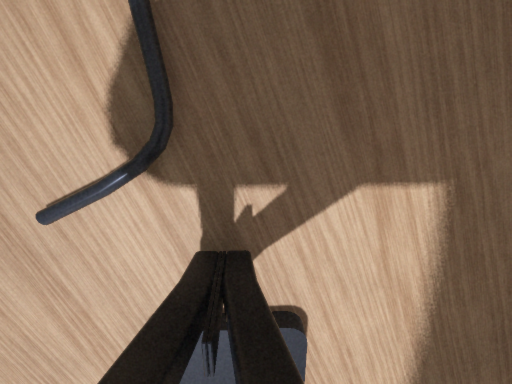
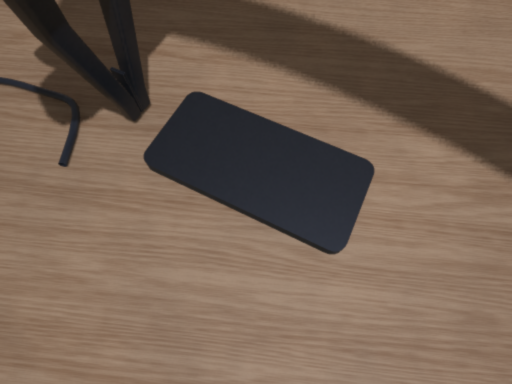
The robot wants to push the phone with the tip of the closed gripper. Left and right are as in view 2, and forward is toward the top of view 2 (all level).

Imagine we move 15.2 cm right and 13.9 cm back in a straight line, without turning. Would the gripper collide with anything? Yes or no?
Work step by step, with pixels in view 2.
Path of the gripper's tip: [137, 109] to [349, 291]
Height above the table: 0.5 cm to 0.5 cm
After 2.7 cm, a finger hits the phone at [170, 117].
Answer: Yes
